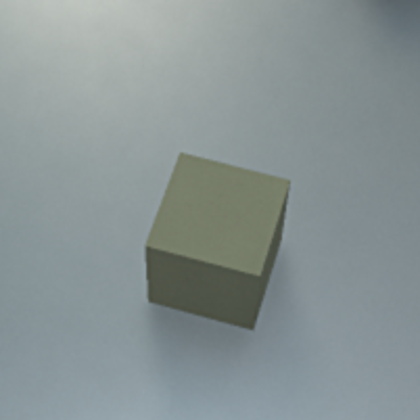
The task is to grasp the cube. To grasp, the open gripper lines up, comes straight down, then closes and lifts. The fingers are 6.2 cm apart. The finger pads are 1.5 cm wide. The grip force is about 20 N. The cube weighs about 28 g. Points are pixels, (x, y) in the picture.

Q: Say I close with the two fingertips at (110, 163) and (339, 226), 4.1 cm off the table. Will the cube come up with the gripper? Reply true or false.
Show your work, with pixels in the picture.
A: Way in: clear.
Between the pads: nothing. They close 0.9 cm short of it.
Answer: false
